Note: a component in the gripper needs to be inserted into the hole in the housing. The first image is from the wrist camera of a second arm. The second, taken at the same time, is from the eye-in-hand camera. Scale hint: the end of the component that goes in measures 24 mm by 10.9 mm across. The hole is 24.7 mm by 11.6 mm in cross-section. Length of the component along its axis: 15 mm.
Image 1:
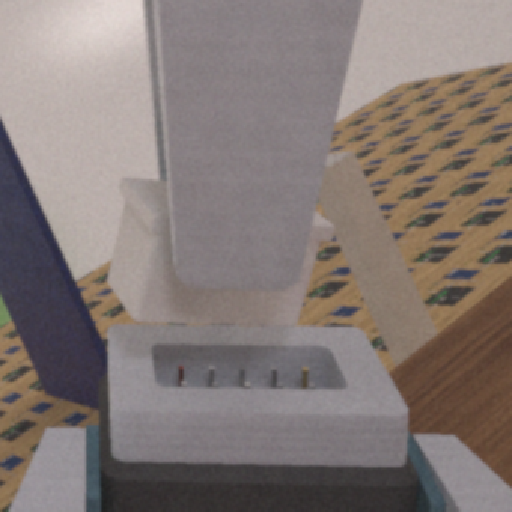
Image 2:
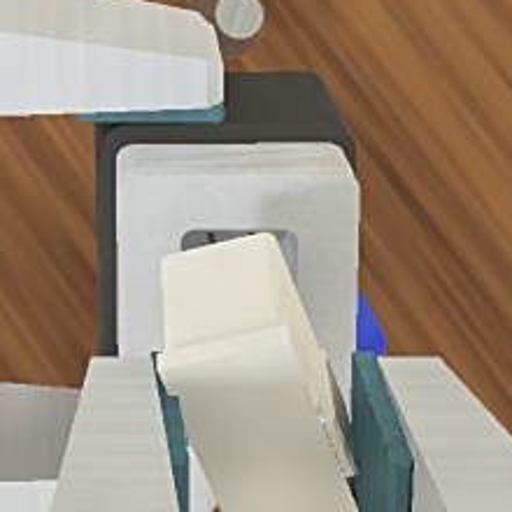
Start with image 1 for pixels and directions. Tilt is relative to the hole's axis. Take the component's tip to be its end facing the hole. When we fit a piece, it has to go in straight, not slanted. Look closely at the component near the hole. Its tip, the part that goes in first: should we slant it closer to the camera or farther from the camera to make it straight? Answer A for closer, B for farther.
A
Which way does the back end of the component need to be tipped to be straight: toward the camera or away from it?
The back end needs to be tipped away from the camera.
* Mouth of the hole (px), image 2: [238, 340]
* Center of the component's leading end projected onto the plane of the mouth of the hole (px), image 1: [200, 364]
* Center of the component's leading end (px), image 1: [200, 303]
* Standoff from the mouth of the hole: 8.9 mm
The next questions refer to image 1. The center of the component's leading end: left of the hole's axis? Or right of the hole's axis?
Left
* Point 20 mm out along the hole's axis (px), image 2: [269, 466]
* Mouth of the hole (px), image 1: [245, 365]
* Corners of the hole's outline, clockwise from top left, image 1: [150, 343], [328, 346], [350, 389], [155, 386]
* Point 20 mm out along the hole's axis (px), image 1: [247, 225]
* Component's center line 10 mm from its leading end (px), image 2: [263, 418]
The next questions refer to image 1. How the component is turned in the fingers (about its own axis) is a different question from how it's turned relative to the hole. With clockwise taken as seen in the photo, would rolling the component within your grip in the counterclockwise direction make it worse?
Yes
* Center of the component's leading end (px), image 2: [254, 336]
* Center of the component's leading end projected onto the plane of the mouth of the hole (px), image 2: [240, 287]
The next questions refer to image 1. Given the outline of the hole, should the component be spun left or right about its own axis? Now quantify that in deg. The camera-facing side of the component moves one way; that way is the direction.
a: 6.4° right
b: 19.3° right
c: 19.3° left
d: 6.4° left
c
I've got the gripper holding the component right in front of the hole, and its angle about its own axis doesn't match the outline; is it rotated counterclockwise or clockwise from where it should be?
It's rotated 19.3° counterclockwise from where it should be.
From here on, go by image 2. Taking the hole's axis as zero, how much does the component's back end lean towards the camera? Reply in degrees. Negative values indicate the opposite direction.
-11.2
